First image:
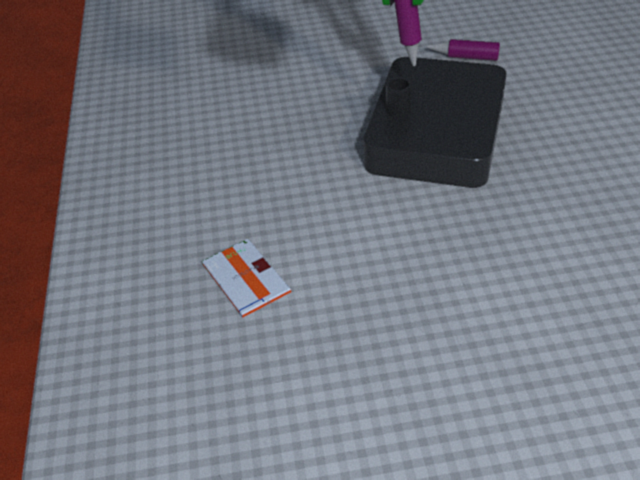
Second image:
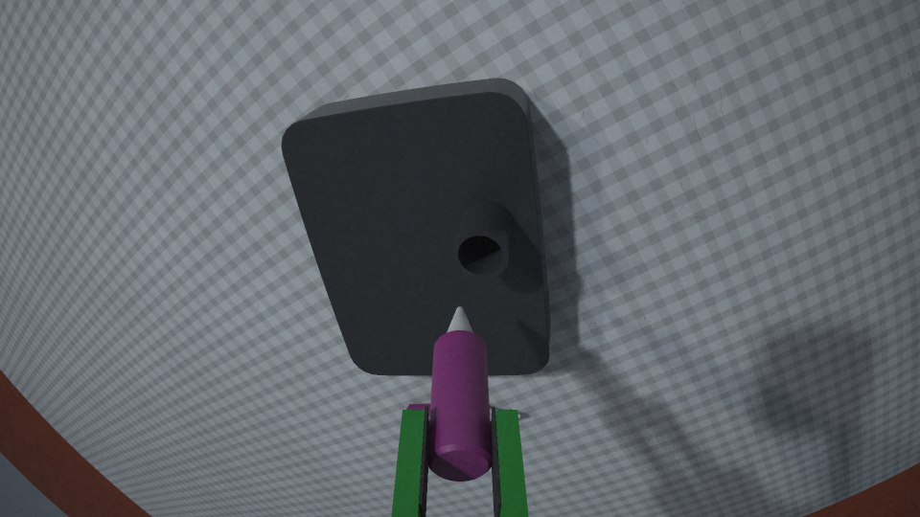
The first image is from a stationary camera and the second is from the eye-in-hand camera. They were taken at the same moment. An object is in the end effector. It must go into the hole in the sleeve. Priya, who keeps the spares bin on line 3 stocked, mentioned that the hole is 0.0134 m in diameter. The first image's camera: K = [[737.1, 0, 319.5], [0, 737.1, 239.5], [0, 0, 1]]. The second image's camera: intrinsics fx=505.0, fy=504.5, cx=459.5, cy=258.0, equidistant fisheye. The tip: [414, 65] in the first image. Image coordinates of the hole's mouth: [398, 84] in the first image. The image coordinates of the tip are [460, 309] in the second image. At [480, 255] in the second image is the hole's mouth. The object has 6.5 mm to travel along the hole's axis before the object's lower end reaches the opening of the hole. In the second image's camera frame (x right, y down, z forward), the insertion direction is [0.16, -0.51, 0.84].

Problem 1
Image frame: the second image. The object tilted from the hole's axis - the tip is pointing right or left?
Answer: left
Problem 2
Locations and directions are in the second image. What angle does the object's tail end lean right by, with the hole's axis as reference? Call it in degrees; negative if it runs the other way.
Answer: 9
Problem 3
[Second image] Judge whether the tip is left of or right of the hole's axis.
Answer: left
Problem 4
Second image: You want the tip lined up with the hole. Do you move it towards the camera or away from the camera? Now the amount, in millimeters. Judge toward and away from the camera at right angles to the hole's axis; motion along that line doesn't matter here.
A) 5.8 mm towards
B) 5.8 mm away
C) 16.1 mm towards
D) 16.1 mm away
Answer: C
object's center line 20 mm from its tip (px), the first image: [410, 37]
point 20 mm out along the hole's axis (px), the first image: [399, 57]
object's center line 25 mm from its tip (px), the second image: [460, 367]
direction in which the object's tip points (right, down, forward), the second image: [0.00, -0.53, 0.85]
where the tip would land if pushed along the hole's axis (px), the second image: [463, 296]
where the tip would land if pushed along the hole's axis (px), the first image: [413, 73]
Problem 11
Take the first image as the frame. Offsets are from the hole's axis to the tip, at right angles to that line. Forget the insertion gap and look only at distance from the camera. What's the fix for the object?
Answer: Move it toward the camera.
